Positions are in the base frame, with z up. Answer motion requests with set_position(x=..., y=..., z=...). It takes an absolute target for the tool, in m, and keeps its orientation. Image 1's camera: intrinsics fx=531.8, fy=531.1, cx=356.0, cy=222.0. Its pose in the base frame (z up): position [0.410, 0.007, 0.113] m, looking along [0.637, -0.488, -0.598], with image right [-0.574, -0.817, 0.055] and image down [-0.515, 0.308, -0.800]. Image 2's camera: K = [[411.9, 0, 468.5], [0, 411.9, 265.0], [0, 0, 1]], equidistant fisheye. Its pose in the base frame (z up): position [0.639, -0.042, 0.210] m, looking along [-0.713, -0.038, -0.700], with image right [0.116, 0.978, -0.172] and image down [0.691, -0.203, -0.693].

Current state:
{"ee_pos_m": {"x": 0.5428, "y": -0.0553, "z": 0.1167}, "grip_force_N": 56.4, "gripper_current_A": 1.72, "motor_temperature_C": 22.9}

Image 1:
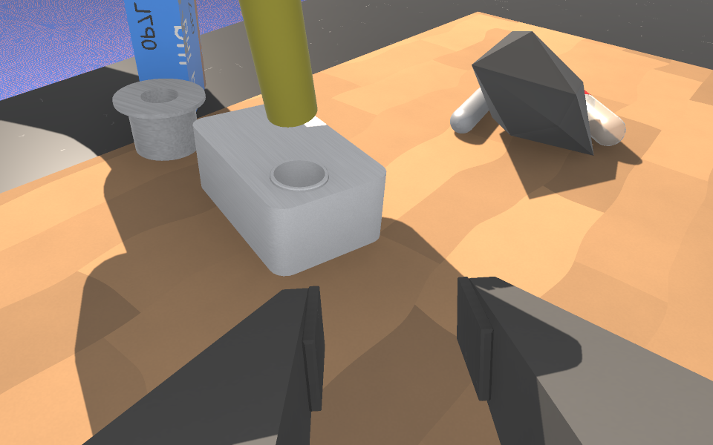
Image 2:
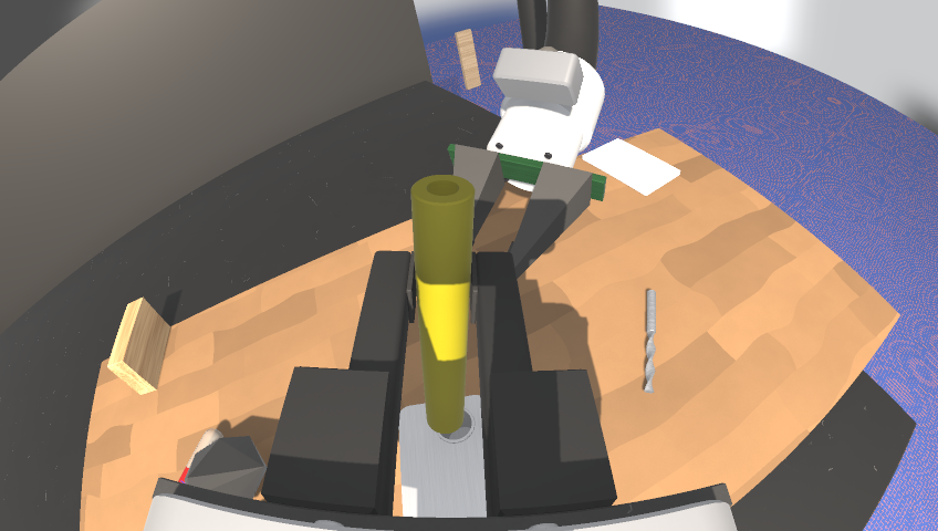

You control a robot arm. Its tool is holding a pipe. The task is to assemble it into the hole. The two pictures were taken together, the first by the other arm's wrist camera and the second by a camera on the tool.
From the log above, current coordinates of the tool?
{"x": 0.5428, "y": -0.0553, "z": 0.1167}
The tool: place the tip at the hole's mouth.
set_position(x=0.5371, y=-0.0546, z=0.0954)
